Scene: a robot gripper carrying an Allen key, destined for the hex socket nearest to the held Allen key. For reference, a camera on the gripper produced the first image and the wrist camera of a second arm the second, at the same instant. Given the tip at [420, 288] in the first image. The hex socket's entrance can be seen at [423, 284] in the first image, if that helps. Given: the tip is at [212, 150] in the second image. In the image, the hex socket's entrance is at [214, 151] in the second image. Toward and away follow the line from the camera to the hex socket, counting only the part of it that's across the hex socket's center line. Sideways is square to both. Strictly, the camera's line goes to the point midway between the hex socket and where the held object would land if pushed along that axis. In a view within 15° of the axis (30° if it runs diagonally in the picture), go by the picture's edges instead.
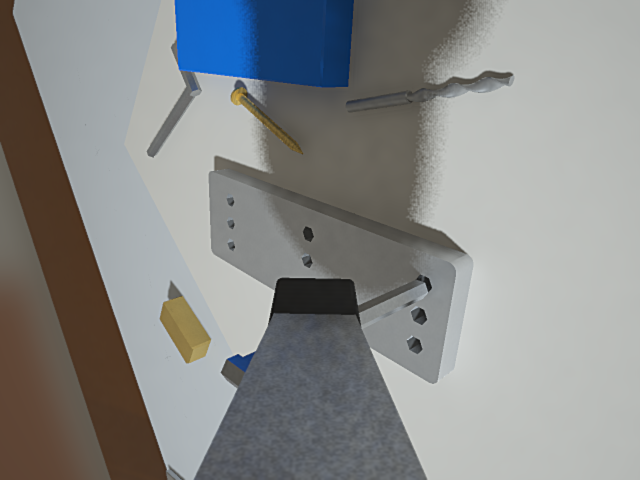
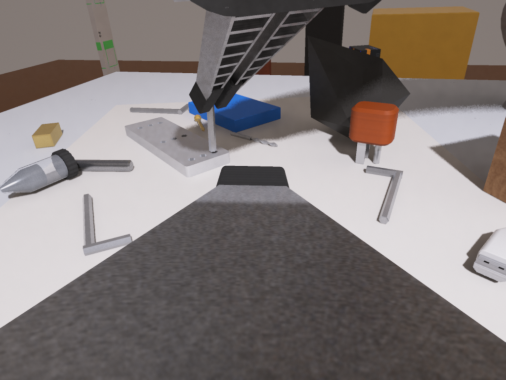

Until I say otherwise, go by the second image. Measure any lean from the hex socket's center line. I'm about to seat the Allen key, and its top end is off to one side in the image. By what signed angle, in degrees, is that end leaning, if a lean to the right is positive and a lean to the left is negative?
2.6°
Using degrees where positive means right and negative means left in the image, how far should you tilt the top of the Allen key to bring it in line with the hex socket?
-2.6°
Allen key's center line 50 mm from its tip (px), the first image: [291, 349]
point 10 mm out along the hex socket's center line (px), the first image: [402, 294]
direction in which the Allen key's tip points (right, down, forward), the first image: [0.71, -0.19, 0.68]
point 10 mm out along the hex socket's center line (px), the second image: [212, 140]
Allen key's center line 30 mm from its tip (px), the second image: [210, 114]
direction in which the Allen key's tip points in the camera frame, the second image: [0.00, 0.87, 0.49]
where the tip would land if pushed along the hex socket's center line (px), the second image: [212, 152]
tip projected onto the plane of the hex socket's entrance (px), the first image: [422, 287]
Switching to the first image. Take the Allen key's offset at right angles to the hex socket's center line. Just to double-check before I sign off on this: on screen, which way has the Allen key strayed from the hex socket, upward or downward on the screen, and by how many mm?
Downward, 0.8 mm
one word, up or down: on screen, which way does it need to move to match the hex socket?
up
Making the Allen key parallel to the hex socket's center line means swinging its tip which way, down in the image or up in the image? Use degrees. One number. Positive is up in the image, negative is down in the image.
+0.7
